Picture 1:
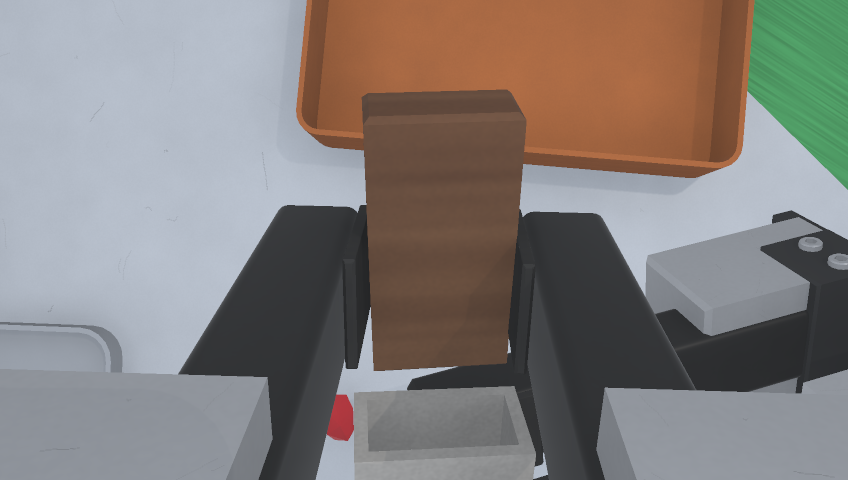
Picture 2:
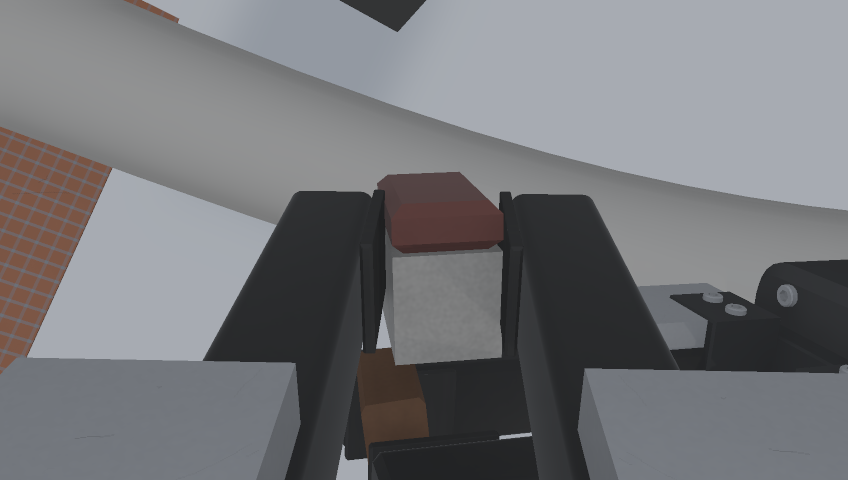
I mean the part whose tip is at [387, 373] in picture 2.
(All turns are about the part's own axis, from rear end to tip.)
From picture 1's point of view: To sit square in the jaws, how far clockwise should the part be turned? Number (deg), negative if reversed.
7

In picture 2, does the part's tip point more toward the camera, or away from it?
Toward
